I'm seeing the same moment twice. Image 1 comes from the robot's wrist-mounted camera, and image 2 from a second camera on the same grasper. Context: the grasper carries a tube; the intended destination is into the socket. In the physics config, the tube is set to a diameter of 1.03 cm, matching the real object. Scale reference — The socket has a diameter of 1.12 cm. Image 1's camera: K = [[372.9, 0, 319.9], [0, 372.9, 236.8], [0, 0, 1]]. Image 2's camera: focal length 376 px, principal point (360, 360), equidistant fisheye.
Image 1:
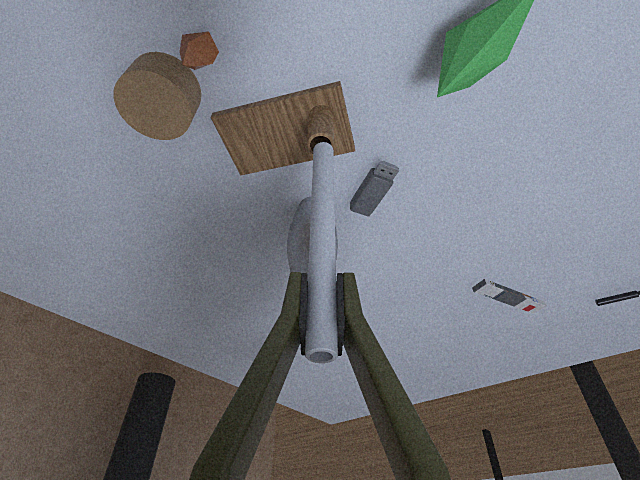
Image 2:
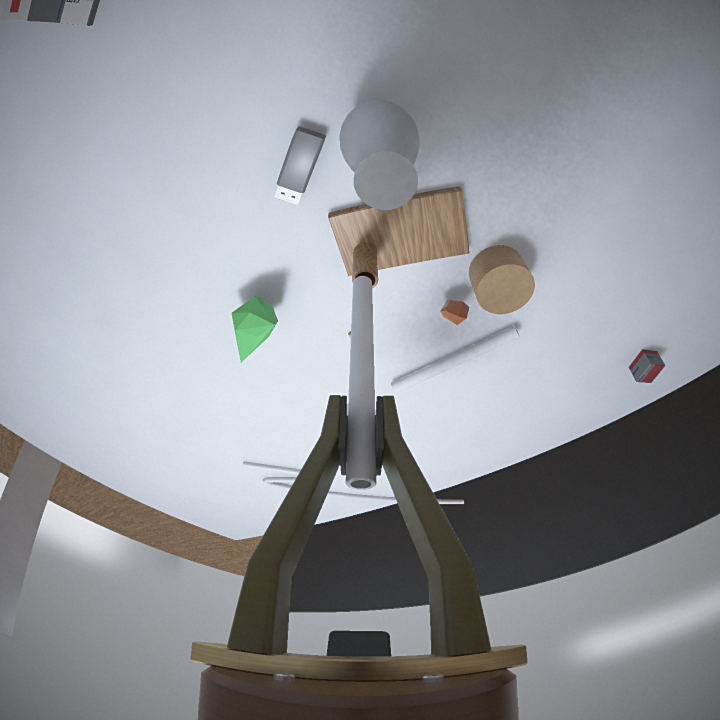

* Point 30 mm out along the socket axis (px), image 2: (365, 316)
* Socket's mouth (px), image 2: (365, 280)
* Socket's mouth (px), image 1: (320, 145)
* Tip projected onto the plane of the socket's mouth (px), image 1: (323, 146)
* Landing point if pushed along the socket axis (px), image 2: (362, 279)
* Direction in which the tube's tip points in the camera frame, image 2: [0.01, -0.73, 0.68]
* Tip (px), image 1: (323, 150)
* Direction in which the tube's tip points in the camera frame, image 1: [0.01, -0.73, 0.68]

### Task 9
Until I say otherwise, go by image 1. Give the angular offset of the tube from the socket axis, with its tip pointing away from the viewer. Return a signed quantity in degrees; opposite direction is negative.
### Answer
0
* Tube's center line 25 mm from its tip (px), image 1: (323, 181)

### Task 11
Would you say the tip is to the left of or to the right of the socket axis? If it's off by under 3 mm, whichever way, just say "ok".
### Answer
ok

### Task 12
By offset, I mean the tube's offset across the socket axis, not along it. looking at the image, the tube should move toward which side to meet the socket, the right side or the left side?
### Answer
the left side
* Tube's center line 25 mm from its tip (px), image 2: (362, 314)
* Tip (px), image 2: (362, 283)
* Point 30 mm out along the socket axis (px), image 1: (320, 181)
